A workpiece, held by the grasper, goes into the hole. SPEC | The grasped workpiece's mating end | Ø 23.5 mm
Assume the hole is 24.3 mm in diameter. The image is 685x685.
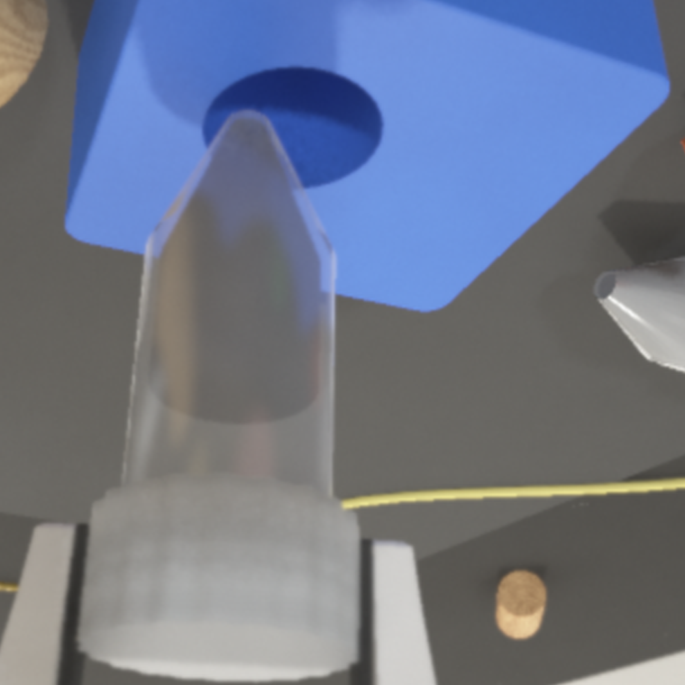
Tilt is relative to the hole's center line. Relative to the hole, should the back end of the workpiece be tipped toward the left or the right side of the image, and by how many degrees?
Toward the right side, 2 degrees
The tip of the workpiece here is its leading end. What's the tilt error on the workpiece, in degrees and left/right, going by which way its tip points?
2° right
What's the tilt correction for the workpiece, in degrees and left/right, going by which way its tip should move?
2° left
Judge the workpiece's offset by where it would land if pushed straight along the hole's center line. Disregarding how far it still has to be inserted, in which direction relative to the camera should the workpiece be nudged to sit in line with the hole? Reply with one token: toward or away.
away
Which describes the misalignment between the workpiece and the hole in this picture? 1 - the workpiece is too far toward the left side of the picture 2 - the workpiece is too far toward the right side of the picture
1
